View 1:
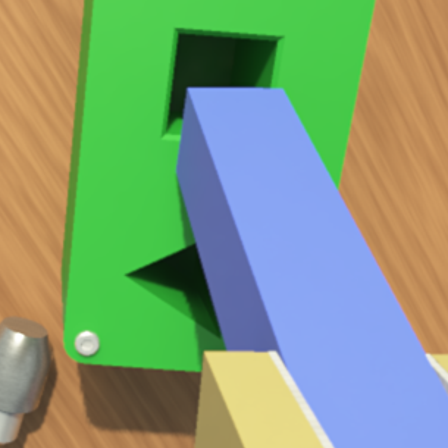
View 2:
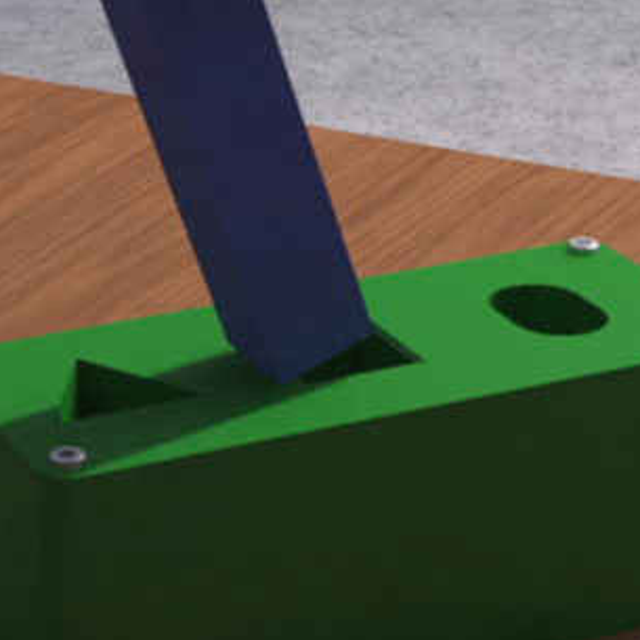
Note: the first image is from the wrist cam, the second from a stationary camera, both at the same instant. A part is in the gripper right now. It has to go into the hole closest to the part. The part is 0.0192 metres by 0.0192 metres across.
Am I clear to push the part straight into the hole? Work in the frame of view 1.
Not yet. Swing the part's rear end 2° to the left and 20° toward the top of the picture, pivoting on its tip. Roll it 3° clockwise, as seen from its rear end. Move the part 0.9 mm to the left and 7.7 mm toward the top of the picture. Then guide it straight in.
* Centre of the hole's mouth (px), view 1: (221, 88)
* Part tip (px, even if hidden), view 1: (226, 129)
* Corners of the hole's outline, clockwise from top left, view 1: (178, 32), (279, 41), (263, 142), (166, 135)
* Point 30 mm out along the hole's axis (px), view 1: (253, 108)
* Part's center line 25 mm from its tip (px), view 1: (253, 195)
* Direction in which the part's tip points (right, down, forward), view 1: [-0.04, -0.65, 0.76]
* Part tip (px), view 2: (301, 340)
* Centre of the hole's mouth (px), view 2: (337, 349)
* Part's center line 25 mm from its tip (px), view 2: (260, 223)
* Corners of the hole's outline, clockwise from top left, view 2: (257, 338), (363, 318), (418, 360), (309, 381)
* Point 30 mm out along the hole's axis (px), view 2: (338, 186)
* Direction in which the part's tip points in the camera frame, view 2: [0.28, 0.80, 0.54]
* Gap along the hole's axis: 3.6 mm
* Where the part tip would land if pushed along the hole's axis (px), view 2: (301, 359)
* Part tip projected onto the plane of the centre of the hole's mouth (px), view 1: (223, 126)

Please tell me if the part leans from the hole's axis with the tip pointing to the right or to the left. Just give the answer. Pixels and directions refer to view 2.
Right

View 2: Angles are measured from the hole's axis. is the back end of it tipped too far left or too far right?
left
